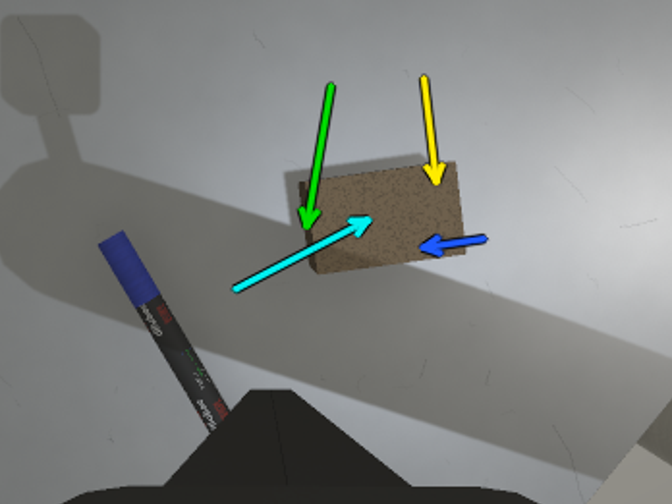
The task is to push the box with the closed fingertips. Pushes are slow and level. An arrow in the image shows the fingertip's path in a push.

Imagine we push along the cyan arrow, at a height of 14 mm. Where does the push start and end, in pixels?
From [235, 289] to [367, 220]

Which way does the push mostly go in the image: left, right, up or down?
right

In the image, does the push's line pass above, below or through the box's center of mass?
Through it

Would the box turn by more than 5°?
No.
